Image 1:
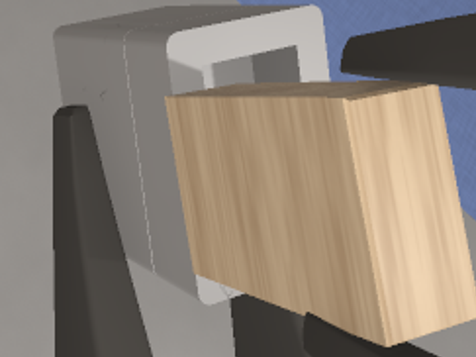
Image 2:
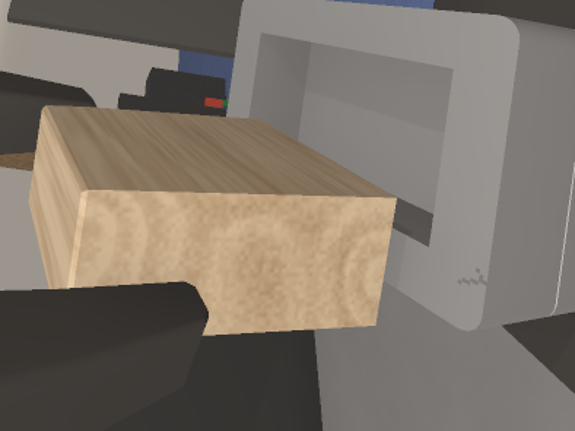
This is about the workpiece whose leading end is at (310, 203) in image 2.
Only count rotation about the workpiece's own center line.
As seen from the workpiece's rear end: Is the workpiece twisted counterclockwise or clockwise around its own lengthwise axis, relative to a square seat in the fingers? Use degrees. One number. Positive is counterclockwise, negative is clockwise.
16
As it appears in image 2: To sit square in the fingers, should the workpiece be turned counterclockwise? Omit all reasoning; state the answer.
no
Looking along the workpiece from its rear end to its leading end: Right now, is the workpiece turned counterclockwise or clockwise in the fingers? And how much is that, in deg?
16° counterclockwise
